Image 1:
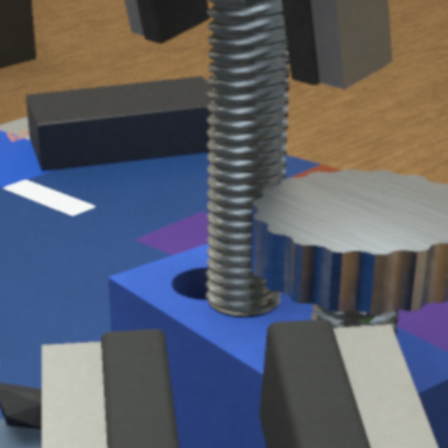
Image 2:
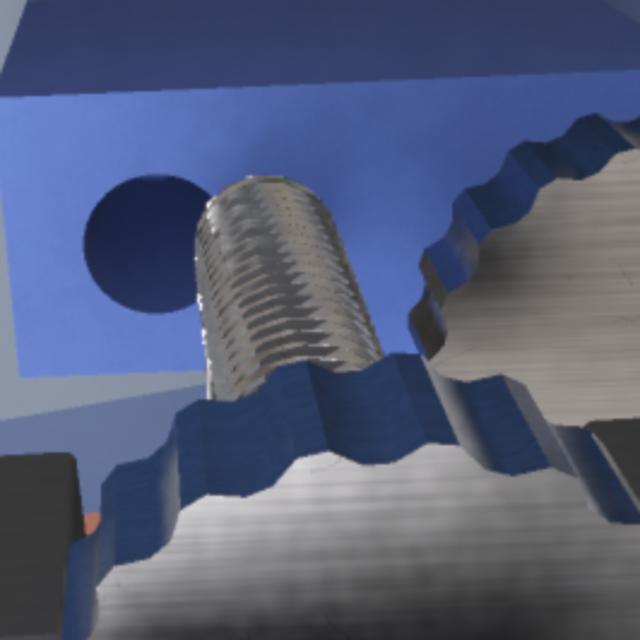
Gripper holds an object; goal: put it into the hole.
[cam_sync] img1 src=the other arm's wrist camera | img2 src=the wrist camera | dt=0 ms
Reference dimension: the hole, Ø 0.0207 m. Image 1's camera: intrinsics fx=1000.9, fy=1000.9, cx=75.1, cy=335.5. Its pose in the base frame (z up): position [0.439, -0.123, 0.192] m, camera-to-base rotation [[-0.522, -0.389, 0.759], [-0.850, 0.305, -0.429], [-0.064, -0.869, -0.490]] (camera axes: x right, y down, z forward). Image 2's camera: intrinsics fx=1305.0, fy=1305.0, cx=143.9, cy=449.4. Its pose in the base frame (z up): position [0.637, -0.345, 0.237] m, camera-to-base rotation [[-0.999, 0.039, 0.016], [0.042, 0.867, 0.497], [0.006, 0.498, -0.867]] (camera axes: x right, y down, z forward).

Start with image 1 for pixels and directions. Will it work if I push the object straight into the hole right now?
No. Move the object 9.6 mm to the left and 11.5 mm further from the camera. Then guide it straight in.
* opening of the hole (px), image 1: (208, 283)
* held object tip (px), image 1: (243, 302)
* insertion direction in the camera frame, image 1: [0.06, 0.87, 0.49]
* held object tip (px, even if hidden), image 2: (264, 240)
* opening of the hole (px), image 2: (156, 245)
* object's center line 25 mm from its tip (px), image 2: (281, 313)
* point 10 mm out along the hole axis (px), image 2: (158, 273)
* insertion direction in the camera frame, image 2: [-0.01, -0.50, 0.87]
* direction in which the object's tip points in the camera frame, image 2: [0.00, -0.50, 0.87]
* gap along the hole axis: 0.2 mm
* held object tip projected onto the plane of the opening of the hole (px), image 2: (264, 240)
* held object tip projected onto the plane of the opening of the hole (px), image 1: (243, 302)

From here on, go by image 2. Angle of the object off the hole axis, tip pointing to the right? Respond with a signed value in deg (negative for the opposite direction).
0
